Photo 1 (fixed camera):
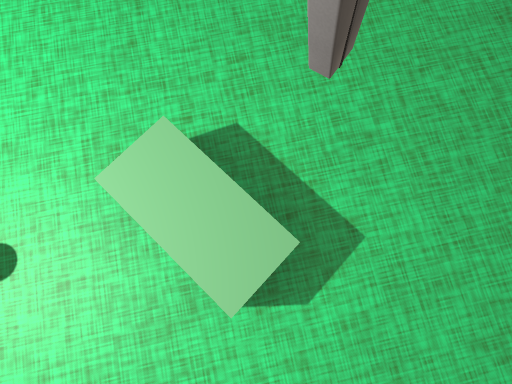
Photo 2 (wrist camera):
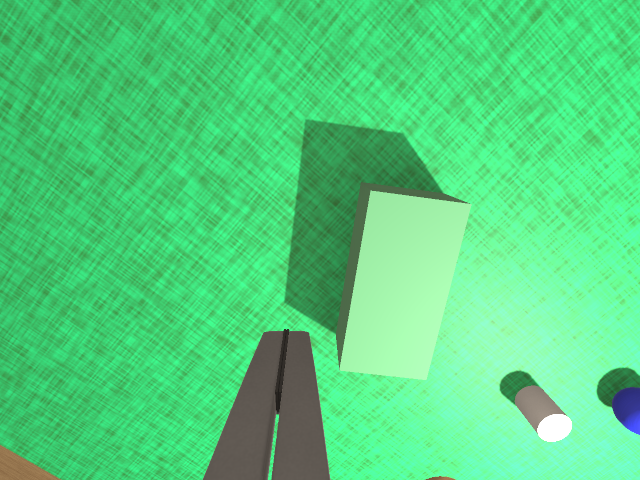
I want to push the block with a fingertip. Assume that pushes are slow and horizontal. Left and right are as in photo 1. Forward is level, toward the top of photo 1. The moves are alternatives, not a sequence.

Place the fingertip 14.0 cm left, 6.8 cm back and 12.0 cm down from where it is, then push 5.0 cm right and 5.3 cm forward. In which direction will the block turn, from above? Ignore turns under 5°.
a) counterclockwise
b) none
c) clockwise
c

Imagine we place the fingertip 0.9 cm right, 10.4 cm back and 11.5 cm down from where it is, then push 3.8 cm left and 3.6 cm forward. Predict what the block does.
It slides along with almost no turn.

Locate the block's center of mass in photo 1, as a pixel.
(200, 215)

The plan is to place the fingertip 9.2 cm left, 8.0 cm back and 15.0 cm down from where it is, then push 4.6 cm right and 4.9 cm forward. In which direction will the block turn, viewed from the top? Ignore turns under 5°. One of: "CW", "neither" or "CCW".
CCW

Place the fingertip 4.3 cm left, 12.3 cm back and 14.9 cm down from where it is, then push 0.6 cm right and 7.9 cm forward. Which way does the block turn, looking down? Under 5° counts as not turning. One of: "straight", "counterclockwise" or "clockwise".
counterclockwise
